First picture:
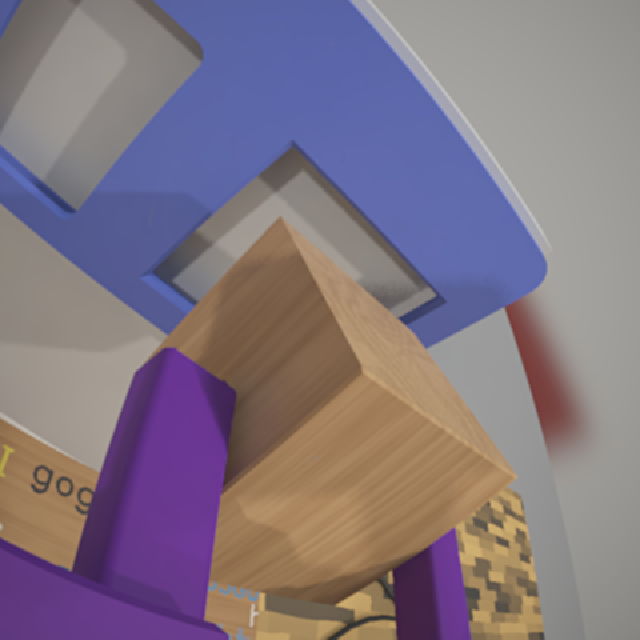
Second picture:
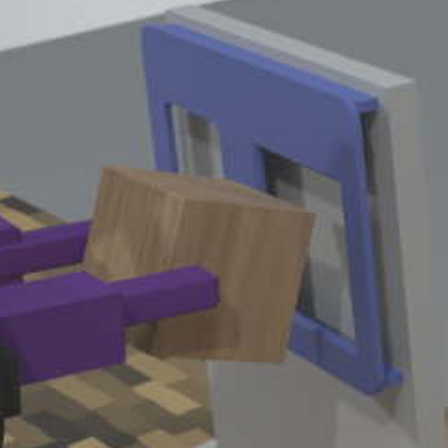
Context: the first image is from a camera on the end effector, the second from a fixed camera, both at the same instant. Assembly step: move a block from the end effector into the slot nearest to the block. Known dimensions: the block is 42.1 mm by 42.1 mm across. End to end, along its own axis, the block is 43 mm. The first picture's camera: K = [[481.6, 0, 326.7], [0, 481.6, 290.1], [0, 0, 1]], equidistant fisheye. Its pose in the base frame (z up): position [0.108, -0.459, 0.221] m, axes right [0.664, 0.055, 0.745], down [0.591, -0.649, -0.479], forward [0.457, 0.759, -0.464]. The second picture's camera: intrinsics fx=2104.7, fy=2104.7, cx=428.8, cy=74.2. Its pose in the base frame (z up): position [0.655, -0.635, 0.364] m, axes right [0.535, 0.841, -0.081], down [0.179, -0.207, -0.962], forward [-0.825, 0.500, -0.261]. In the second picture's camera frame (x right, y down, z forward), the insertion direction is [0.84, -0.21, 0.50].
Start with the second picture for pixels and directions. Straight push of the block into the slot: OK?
Not yet. Tilt the block's back end 17° toward the bottom of the picture and 13° away from the viewer, pivoting on its leading end. Shift the block 3 mm toward the top of the picture. Then push it straight in.
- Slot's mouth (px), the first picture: [289, 289]
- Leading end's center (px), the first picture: [281, 351]
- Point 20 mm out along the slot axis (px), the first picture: [278, 356]
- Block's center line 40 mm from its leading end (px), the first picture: [338, 510]
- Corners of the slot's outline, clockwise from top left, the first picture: [146, 278], [291, 148], [439, 301], [289, 384]
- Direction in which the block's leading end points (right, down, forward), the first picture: [-0.27, -0.49, 0.83]
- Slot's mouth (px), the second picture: [303, 246]
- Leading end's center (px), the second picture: [258, 270]
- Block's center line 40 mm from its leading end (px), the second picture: [136, 258]
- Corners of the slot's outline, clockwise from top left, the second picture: [254, 147], [337, 184], [354, 350], [271, 303]
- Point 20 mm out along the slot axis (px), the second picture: [240, 264]
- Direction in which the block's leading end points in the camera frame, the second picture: [0.76, 0.14, 0.63]
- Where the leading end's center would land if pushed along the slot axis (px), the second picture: [307, 255]
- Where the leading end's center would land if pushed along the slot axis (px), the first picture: [290, 300]
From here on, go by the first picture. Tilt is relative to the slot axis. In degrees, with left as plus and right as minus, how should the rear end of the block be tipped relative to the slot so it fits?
+17°
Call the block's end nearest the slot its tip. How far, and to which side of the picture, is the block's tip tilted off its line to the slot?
17° to the left
